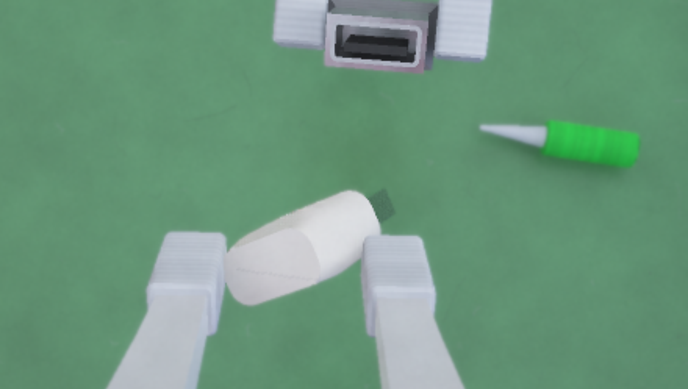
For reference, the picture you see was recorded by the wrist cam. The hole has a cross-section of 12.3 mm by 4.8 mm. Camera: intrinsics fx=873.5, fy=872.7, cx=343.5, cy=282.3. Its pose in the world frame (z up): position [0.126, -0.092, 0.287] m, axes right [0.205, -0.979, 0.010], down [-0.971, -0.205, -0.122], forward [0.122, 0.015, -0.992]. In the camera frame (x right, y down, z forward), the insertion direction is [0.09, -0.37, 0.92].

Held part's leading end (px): [359, 212]
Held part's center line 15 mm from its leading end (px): [318, 237]
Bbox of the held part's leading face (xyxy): [323, 187, 396, 236]
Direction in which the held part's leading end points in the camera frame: [0.41, -0.31, 0.86]
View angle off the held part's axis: 27.6°
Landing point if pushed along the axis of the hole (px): [360, 208]

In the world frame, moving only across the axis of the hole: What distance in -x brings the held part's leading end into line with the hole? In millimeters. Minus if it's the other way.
-22.6

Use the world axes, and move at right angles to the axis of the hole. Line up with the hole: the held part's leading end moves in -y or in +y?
+y

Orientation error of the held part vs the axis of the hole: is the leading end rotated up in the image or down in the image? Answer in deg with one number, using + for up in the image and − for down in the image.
-1.6

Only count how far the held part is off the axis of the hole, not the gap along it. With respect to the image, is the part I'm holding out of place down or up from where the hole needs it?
down

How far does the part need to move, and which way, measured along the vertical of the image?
26.0 mm toward the top

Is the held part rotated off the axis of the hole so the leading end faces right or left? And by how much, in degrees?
18.9° right

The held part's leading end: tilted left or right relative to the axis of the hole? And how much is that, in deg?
18.9° right

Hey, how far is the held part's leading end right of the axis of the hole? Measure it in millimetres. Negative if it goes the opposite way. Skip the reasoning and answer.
-2.1

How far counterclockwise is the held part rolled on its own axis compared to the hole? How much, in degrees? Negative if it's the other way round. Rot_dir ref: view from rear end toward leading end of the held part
29.7

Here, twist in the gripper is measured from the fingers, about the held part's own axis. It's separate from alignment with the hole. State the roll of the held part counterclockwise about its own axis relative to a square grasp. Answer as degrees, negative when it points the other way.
27.3

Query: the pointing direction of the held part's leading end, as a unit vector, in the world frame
[0.49, -0.32, -0.81]

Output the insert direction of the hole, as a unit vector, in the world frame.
[0.49, 0.00, -0.87]

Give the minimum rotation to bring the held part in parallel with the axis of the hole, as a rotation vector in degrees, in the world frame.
[16, 2, 9]
